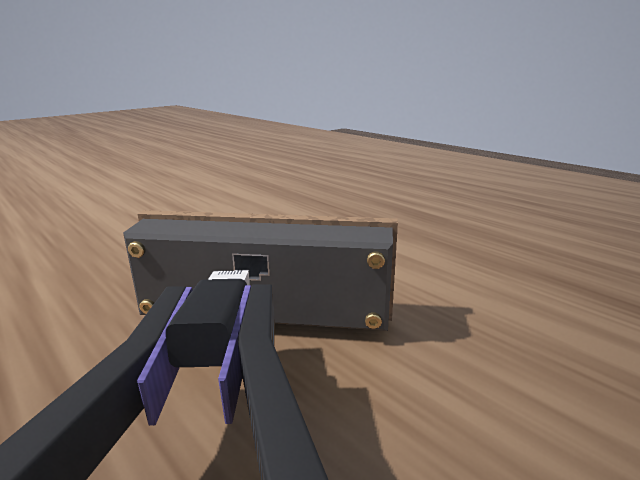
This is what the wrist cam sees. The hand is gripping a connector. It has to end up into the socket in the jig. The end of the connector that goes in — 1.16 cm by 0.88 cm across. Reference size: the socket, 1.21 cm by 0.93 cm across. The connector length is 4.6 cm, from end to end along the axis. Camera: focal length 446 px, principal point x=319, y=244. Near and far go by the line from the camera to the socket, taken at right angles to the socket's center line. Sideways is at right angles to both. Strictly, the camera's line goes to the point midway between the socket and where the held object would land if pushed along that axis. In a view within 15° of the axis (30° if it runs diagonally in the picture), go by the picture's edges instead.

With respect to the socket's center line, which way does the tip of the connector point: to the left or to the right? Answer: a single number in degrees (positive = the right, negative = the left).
-2
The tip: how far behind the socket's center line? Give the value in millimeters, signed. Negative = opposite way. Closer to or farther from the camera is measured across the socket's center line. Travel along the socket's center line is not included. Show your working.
Tip at x=232, y=280, socket at x=250, y=264
Gap along the axis ≈ 11.4 mm
Pushed straight in, it lands at x=241, y=265
Its miss has a component of 5.1 px away from the viewer
Scale that way ≈ 2.42 px/mm
Offset = 5.1 / 2.42 = 2.1 mm
Final answer: 2.1
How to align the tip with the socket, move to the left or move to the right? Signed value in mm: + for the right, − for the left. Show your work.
Tip at x=232, y=280, socket at x=250, y=264
Gap along the axis ≈ 11.4 mm
Pushed straight in, it lands at x=241, y=265
Its miss has a component of 7.4 px to the left
Scale that way ≈ 2.82 px/mm
Offset = 7.4 / 2.82 = 2.6 mm
Final answer: 2.6
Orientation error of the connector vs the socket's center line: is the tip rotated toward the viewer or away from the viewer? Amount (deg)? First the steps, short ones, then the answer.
If it were straight, the connector would be seen about 34° from end-on
It's seen about 22° from end-on
Its tail end leans 34 - 22 = 12° toward the viewer, so its tip points away from the viewer
Final answer: Away, 12°
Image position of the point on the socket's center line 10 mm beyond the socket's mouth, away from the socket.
x=242, y=277
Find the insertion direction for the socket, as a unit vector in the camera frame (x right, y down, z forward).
[0.13, -0.40, 0.91]
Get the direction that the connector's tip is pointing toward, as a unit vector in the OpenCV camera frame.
[-0.02, -0.25, 0.97]
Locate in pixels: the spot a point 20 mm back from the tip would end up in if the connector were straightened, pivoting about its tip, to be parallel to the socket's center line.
x=210, y=312
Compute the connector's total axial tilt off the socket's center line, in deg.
12°
